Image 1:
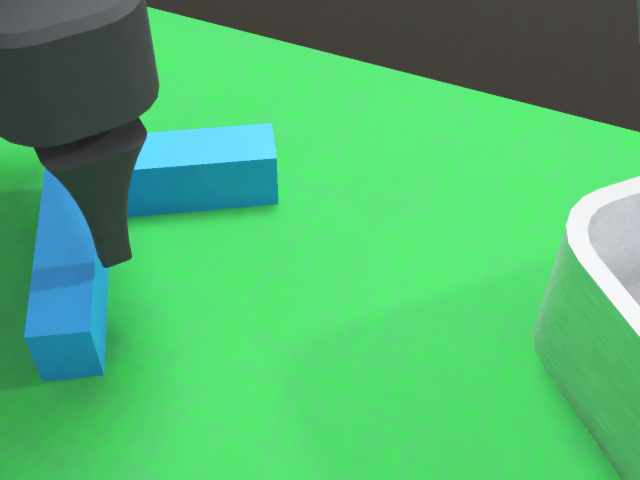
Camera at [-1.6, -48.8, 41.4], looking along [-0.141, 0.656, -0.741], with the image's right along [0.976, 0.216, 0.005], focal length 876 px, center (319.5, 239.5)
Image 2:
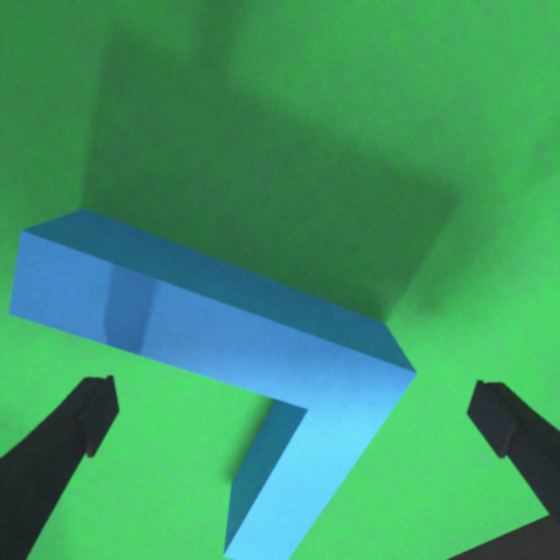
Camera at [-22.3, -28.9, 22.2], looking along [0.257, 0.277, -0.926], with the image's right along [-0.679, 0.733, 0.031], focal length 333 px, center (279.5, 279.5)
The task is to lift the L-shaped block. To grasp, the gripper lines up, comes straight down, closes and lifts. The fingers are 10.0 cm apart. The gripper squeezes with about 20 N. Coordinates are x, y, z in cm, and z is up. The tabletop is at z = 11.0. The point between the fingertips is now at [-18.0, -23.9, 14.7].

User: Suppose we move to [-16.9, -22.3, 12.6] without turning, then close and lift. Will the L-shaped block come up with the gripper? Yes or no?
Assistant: Yes
